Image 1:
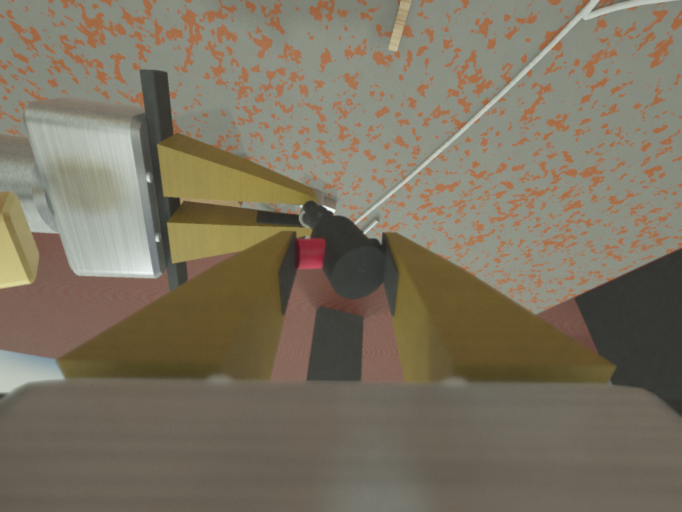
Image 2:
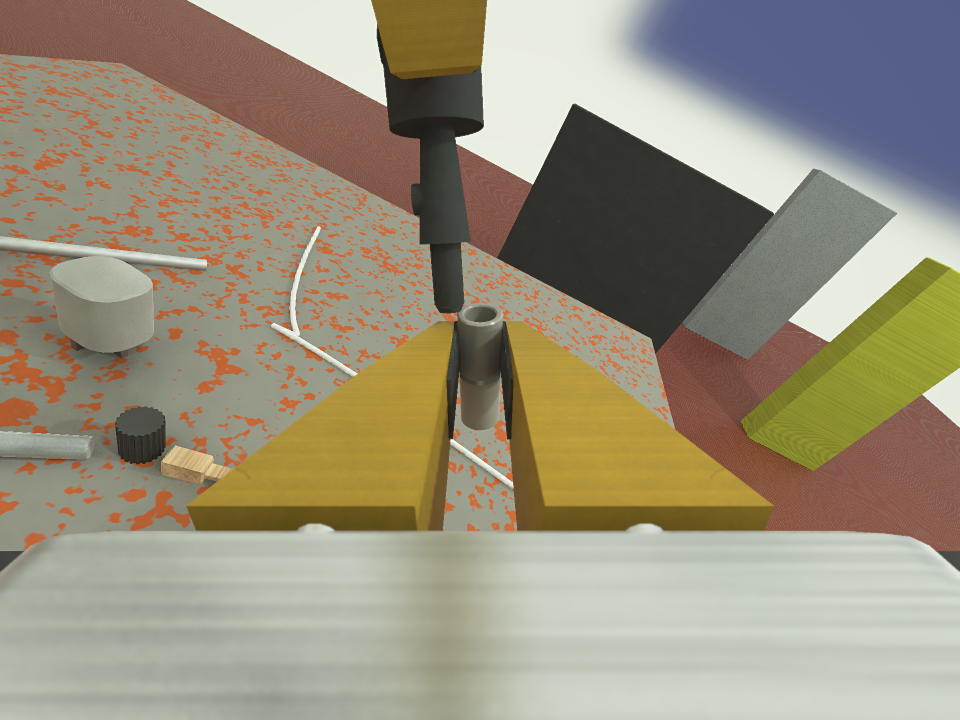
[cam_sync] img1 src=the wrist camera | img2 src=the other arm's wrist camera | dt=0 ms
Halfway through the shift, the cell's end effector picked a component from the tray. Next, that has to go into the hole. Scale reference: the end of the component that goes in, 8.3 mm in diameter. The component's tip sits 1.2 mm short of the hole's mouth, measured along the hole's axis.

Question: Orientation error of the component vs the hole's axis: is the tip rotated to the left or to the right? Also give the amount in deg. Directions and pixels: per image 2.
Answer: 2 degrees right

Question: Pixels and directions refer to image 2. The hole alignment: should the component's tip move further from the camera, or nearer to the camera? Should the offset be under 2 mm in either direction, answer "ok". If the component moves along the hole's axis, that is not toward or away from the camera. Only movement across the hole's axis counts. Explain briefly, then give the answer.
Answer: Image 2: tip at (450, 311), hole at (479, 313)
Image 1: tip at (309, 206), hole at (309, 218)
Let g be the gap along the axis, d the offset away from image 2's camera, and s the offset to the right in image 2
s ≈ -8.4 mm
In image 2 it looks 0.5 mm out along the axis: 0.87 g + 0.5 d + 0.02 s = 0.5
In image 1 it looks -1.9 mm across the axis (right is positive): 0.99 d + 0.14 s = -1.9
Solving: g = 1.2 mm, d = -0.7 mm
Answer: ok

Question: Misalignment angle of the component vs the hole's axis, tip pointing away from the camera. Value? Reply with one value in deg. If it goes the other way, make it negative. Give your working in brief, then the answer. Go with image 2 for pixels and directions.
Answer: If it were straight, the component would be seen about 60° from end-on
It's seen about 80° from end-on
Its rear end leans 80 - 60 = 20° further from the camera, so its tip points nearer to the camera
Answer: -20

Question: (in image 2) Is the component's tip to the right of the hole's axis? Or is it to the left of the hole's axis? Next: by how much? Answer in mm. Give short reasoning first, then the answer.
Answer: Tip at (450, 311), hole at (479, 313)
Gap along the axis ≈ 1.2 mm
Pushed straight in, it lands at (450, 315)
Its miss has a component of 29.8 px to the left
Scale that way ≈ 3.54 px/mm
Offset = 29.8 / 3.54 = 8.4 mm
Answer: 8.4 mm left
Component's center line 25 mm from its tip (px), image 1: (321, 222)
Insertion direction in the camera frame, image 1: [0.00, -0.49, 0.87]
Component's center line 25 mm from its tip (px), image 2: (443, 217)
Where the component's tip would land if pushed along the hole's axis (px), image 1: (309, 205)
